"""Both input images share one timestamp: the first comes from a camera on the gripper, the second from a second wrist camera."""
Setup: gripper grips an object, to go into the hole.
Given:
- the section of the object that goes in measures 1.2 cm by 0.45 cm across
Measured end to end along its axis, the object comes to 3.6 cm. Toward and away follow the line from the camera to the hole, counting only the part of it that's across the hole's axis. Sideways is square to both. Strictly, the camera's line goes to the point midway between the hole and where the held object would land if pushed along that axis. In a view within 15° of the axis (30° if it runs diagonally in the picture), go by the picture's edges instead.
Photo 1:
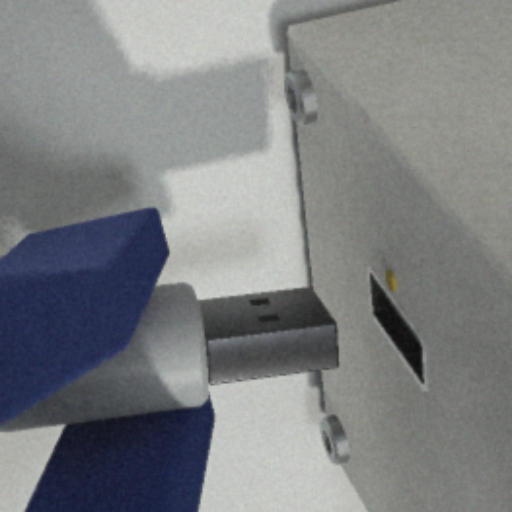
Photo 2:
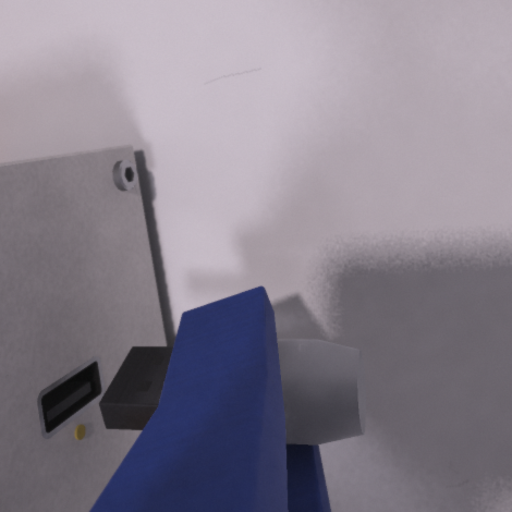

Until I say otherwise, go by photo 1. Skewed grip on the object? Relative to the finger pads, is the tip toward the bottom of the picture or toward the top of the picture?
down

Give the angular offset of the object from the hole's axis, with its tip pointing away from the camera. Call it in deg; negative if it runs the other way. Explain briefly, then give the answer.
Tip at [325, 325]
10 mm back along its center line: [220, 339]
If it were straight, that would be at [224, 355]
The difference has a component of 1.1 px further from the camera
At about 1.83 px/mm, that's 1.1 / 1.83 = 0.6 mm
Its rear end leans asin(0.6 / 10) = 3° that way, so its tip points nearer to the camera
Answer: -3

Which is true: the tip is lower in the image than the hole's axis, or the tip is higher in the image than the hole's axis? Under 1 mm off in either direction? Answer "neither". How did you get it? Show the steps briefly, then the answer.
Tip at [325, 325], hole at [396, 326]
Gap along the axis ≈ 5.9 mm
Pushed straight in, it lands at [383, 308]
Its miss has a component of 21.6 px toward the top of the picture
Scale that way ≈ 10.6 px/mm
Offset = 21.6 / 10.6 = 2.0 mm
Answer: higher

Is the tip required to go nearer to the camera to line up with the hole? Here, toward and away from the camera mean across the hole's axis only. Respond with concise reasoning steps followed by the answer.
Photo 1: tip at [325, 325], hole at [396, 326]
Photo 2: tip at [119, 385], hole at [73, 394]
Let g be the gap along the axis, d the offset away from photo 1's camera, and s the offset downward in photo 1
s ≈ -2.0 mm
In photo 1 it looks 6.4 mm out along the axis: 0.96 g + 0.28 d = 6.4
In photo 2 it looks -1.3 mm across the axis (down is positive): -0.89 d - 0.46 s = -1.3
Solving: g = 5.9 mm, d = 2.5 mm
Answer: yes

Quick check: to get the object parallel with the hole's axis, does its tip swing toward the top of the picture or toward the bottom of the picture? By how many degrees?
up, 9°

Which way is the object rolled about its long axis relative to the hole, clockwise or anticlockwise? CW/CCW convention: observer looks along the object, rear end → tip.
anticlockwise
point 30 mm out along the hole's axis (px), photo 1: [81, 422]
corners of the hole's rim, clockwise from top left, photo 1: [369, 270], [422, 341], [424, 386], [372, 313]
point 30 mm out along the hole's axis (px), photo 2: [257, 395]
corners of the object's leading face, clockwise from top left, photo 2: [131, 345], [137, 369], [104, 430], [97, 403]
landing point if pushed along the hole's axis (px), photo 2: [87, 385]

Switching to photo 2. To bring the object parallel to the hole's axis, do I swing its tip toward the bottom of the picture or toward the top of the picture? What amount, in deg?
down, 1°
